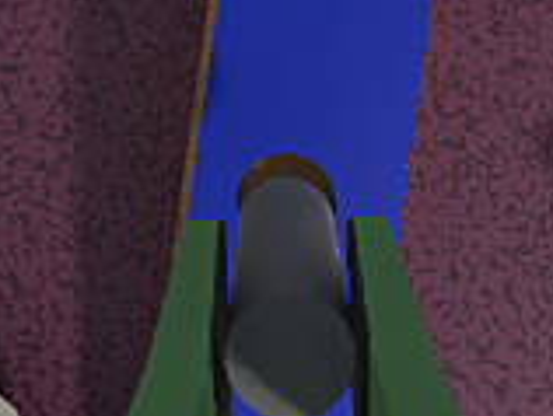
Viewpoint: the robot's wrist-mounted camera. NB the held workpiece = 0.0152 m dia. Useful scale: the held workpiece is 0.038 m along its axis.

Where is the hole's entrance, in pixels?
(285, 203)

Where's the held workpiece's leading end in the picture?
(285, 225)

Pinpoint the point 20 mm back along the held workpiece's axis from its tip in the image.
(287, 285)

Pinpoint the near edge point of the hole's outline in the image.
(284, 153)

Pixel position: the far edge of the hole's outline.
(286, 253)

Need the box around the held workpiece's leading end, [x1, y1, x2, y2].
[238, 177, 333, 272]

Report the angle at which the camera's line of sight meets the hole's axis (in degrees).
20

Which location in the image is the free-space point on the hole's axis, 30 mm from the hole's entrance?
(287, 277)

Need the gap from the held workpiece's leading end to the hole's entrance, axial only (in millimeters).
20.5

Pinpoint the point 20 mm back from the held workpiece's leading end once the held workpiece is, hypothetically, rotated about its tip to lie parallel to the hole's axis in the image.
(287, 282)

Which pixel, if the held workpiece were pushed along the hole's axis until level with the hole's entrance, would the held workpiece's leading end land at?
(284, 180)

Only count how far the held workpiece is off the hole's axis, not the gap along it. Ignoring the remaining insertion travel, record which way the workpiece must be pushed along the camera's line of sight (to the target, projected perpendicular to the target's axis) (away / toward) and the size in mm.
Away, 4.0 mm

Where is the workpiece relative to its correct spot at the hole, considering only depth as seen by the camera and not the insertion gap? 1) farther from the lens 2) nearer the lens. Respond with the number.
2

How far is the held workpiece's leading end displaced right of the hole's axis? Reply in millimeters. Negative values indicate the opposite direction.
0.0
